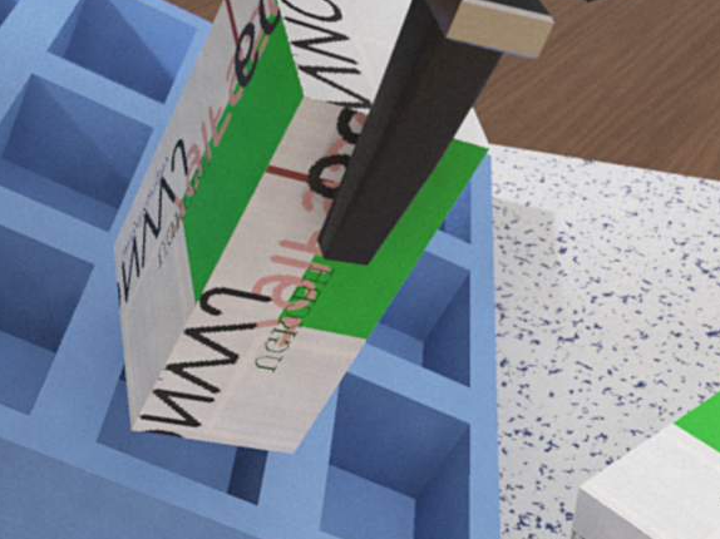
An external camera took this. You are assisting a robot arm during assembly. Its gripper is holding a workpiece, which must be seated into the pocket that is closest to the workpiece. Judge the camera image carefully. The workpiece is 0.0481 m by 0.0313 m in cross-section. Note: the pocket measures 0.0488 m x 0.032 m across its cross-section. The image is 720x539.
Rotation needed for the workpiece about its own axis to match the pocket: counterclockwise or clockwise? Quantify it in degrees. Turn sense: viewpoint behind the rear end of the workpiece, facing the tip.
18° clockwise

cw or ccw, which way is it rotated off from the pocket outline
ccw

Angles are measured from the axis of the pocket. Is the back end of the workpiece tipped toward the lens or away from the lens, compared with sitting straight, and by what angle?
Toward the lens, 2°

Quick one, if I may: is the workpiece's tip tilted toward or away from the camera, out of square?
Away

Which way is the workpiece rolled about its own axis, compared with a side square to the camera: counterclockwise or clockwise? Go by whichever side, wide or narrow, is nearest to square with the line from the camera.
counterclockwise
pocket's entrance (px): (200, 390)
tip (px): (199, 345)
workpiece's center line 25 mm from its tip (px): (249, 253)
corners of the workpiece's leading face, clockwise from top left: (113, 246), (256, 276), (293, 453), (131, 430)
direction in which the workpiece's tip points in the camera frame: [-0.43, 0.69, 0.58]
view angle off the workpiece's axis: 49°
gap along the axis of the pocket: 10.2 mm
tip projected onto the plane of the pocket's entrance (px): (180, 381)
